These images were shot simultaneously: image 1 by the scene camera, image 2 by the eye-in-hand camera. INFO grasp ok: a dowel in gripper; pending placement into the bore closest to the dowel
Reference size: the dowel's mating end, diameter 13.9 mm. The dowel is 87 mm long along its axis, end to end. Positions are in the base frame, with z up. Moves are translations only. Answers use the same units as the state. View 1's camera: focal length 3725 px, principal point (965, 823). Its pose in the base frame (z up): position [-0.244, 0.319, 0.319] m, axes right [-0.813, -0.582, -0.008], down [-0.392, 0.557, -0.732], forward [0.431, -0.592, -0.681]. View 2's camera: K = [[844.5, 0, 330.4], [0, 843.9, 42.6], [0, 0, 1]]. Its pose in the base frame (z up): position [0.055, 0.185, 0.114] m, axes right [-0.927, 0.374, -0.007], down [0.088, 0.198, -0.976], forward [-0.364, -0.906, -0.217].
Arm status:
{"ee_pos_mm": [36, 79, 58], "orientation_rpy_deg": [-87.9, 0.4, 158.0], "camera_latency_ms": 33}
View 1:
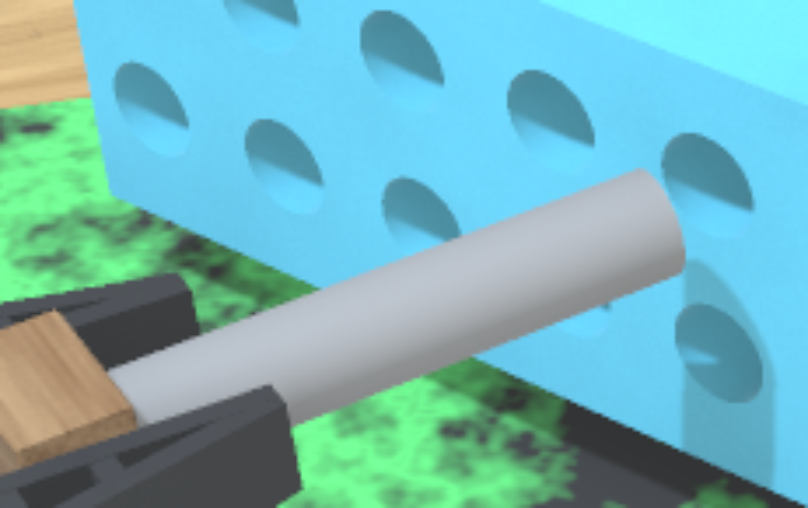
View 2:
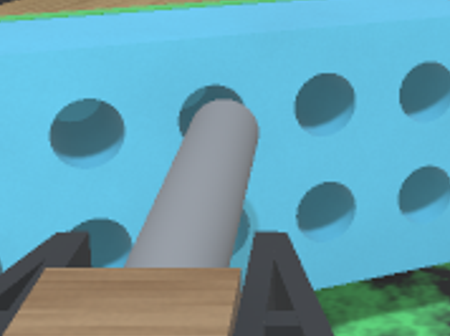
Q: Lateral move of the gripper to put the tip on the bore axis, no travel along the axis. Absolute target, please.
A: [36, 79, 58]
